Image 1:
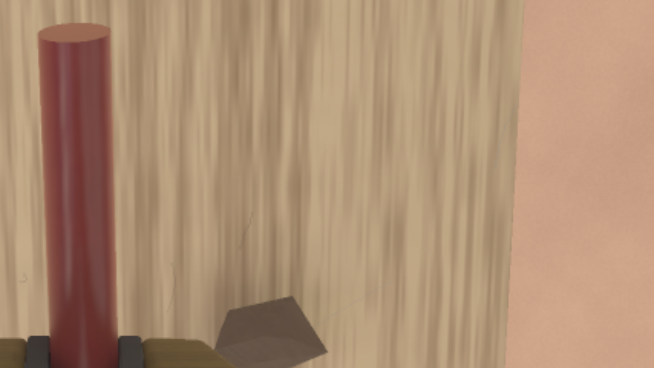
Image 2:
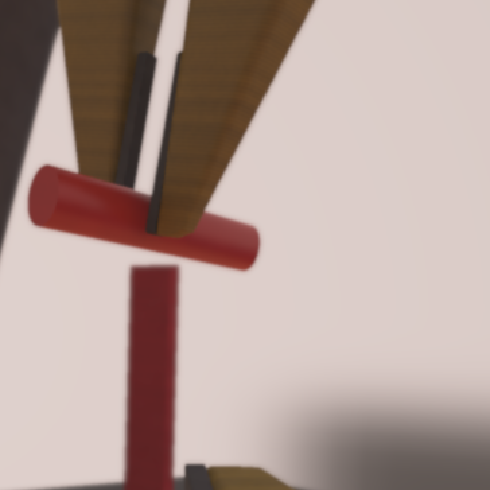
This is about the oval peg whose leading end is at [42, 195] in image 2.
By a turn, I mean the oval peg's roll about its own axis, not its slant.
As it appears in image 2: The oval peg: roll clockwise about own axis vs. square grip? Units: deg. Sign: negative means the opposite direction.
0
